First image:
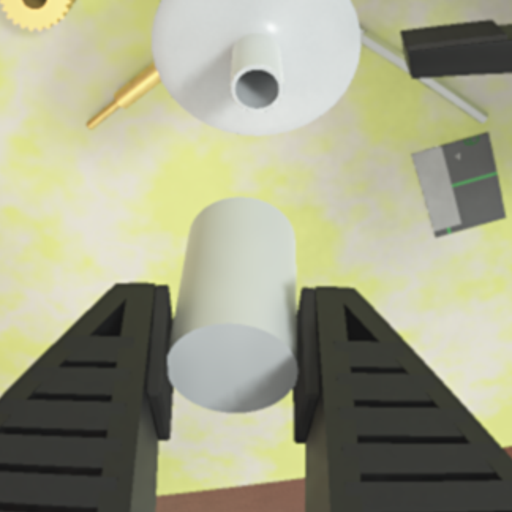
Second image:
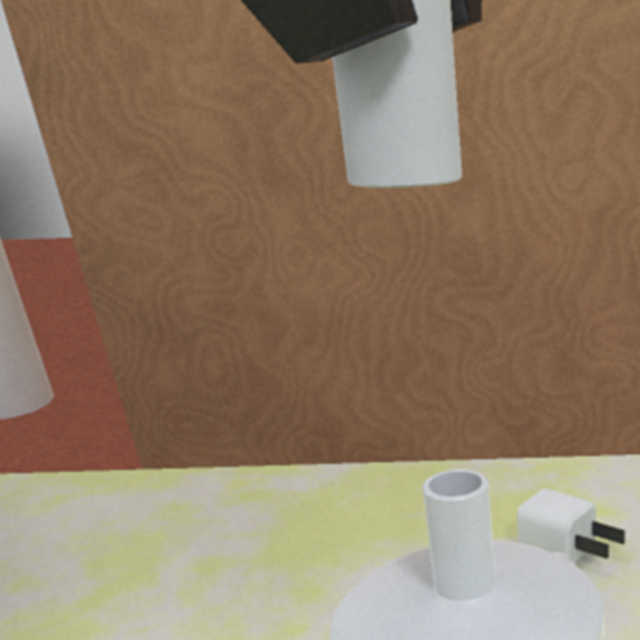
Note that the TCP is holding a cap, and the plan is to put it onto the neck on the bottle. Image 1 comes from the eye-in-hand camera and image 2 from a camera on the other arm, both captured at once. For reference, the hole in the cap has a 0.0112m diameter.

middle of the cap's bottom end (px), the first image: (241, 240)
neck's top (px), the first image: (257, 89)
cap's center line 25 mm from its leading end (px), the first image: (232, 368)
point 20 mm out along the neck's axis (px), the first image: (257, 136)
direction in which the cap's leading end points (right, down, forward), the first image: [0.06, -0.73, 0.68]
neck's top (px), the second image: (455, 483)
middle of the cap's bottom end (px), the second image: (405, 180)
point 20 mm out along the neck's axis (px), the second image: (443, 362)
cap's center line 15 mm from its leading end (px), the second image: (393, 55)
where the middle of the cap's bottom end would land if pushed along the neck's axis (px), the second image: (437, 474)
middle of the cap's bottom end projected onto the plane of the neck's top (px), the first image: (244, 106)
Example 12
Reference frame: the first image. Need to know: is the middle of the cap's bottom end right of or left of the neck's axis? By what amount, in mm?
left, 2.5 mm
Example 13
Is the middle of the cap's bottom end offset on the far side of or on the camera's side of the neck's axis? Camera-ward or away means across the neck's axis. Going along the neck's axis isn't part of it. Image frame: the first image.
far side
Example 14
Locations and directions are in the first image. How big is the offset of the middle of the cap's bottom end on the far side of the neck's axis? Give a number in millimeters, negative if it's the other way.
+3.9
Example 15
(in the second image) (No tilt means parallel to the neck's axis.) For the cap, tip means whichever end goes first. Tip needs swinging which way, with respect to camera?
Away from the camera.
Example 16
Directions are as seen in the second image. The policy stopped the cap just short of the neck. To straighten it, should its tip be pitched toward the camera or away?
Its tip should be pitched away from the camera.
